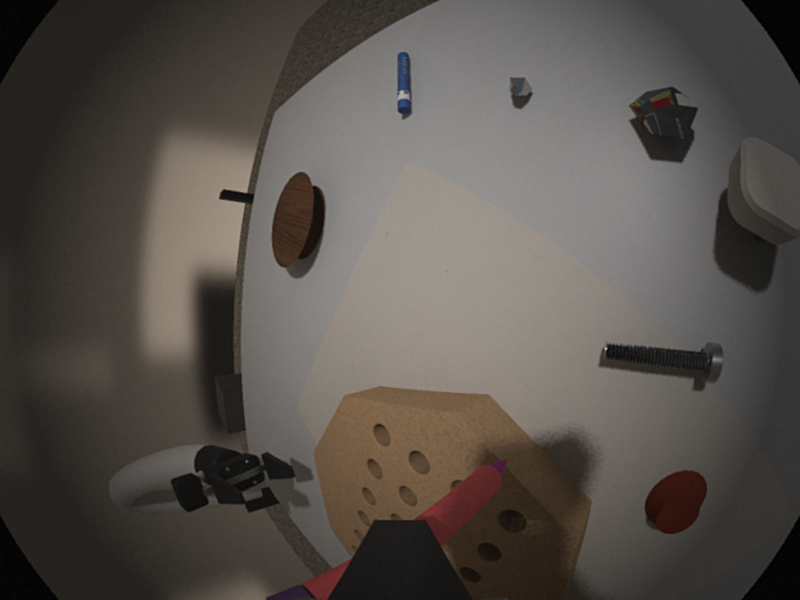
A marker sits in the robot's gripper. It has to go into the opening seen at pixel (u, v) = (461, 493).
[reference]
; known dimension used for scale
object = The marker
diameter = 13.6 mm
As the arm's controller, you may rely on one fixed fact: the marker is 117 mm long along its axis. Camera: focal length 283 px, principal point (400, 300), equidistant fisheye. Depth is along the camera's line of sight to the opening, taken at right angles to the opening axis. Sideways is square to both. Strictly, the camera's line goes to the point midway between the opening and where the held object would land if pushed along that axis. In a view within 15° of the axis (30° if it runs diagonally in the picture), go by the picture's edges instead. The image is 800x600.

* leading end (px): (506, 459)
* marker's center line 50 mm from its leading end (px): (447, 516)
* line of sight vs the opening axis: 46°
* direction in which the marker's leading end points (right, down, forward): [0.69, 0.00, 0.72]
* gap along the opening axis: 2.8 mm
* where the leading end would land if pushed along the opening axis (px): (508, 456)
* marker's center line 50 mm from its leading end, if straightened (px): (448, 516)

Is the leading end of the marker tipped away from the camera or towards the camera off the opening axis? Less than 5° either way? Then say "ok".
ok

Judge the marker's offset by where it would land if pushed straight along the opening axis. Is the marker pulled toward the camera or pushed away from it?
pulled

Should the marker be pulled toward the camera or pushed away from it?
pushed
